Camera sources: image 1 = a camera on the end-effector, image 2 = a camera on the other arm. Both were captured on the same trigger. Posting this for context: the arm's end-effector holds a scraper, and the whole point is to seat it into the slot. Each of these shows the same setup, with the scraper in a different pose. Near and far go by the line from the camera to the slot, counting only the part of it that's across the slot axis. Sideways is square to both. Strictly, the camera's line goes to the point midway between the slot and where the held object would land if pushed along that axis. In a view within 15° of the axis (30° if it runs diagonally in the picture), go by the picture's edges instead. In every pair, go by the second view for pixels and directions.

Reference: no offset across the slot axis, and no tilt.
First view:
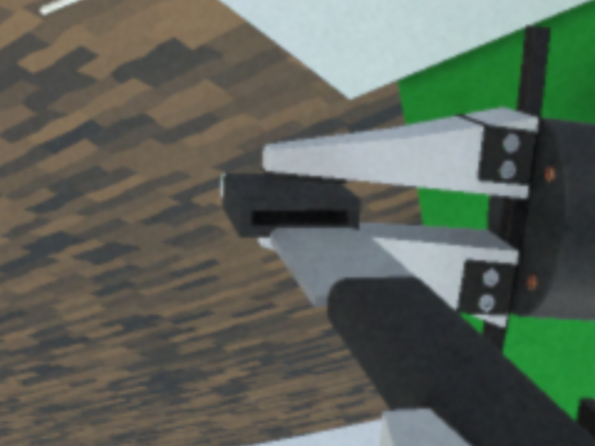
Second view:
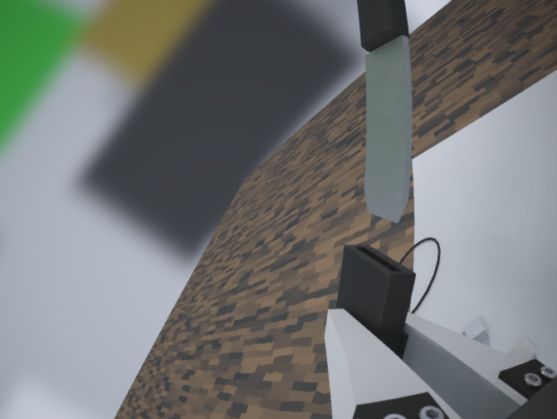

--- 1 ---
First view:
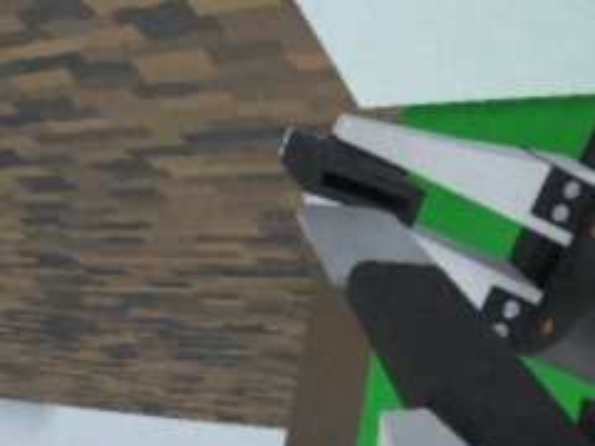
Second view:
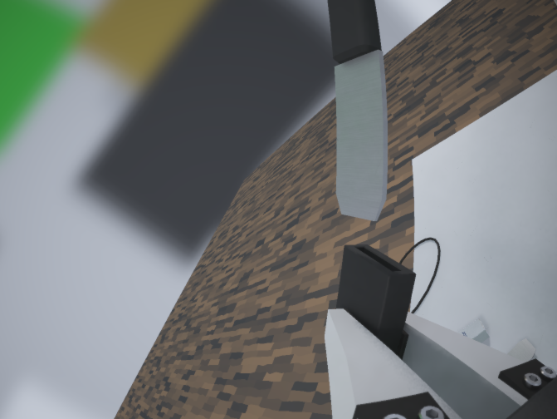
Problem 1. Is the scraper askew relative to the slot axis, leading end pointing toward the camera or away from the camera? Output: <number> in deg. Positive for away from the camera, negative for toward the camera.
-2
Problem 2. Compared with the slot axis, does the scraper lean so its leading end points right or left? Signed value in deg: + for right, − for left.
2
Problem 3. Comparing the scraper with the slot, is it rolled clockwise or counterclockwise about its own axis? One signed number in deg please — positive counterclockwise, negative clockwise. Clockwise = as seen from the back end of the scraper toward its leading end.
14
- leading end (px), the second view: [358, 217]
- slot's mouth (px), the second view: [377, 257]

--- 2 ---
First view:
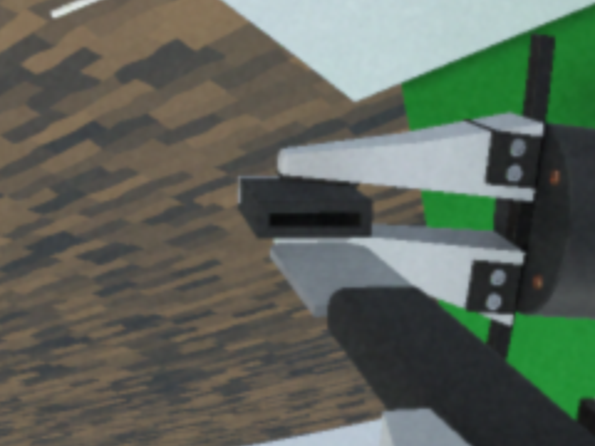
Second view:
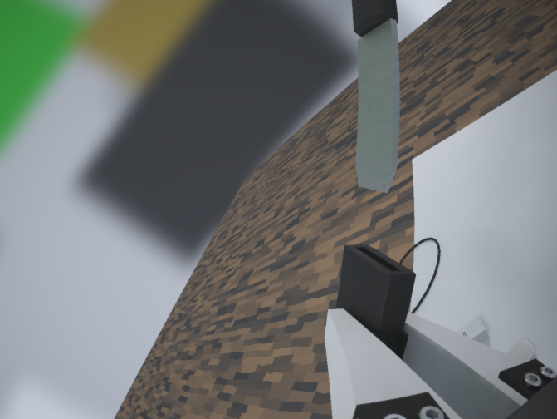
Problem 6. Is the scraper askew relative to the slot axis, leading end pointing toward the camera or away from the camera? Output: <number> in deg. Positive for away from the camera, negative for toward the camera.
-1
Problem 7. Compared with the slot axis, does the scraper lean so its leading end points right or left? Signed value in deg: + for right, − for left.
-1
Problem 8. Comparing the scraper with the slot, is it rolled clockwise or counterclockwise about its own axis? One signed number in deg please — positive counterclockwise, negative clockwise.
0
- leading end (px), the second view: [372, 189]
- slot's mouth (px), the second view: [377, 257]

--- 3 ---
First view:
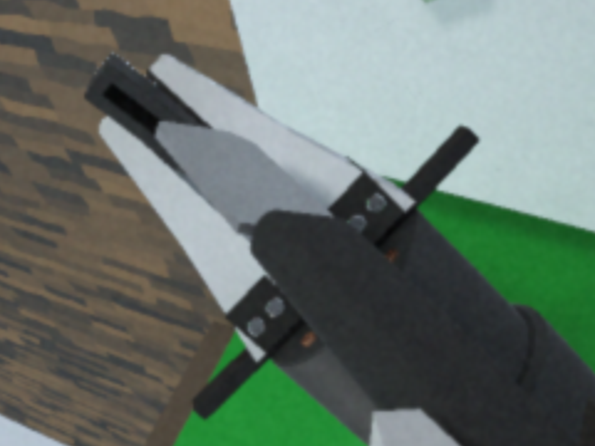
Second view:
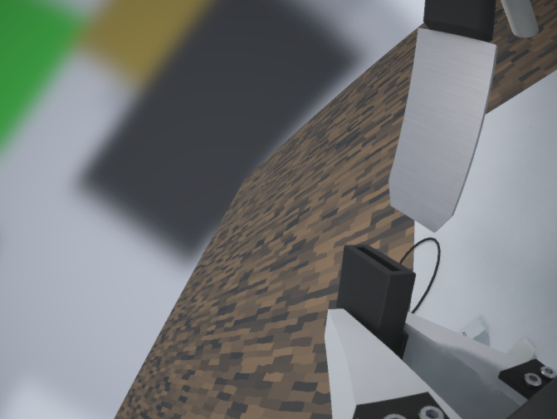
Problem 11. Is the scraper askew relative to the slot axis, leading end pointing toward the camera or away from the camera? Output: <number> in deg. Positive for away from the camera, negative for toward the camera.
15
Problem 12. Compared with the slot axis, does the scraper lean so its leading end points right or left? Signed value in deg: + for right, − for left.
-12
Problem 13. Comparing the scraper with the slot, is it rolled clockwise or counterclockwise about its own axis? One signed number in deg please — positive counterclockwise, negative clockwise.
25
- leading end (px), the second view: [412, 218]
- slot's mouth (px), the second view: [377, 257]

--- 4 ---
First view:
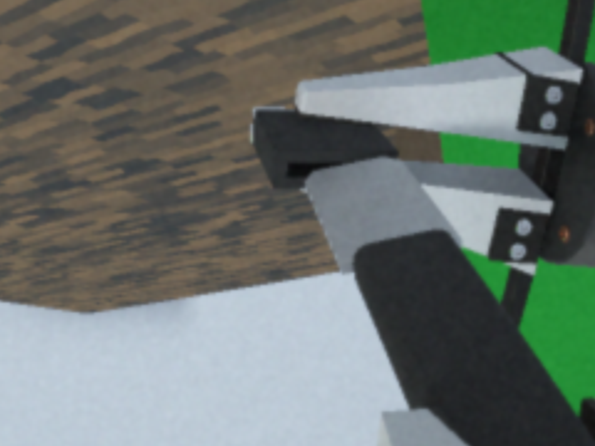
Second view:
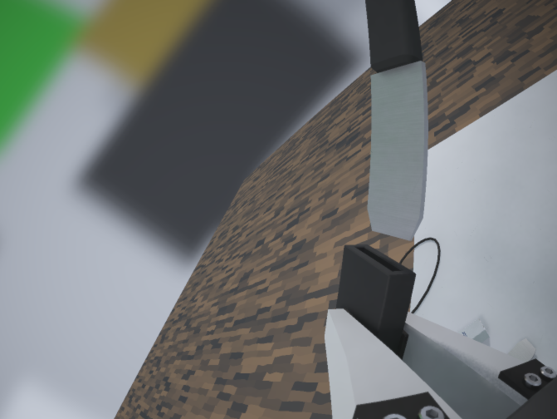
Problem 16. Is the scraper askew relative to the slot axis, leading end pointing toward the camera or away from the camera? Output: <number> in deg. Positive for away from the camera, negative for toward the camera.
-4
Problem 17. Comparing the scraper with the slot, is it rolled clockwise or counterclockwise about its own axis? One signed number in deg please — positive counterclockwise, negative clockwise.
14
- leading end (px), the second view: [390, 235]
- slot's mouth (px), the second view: [377, 257]
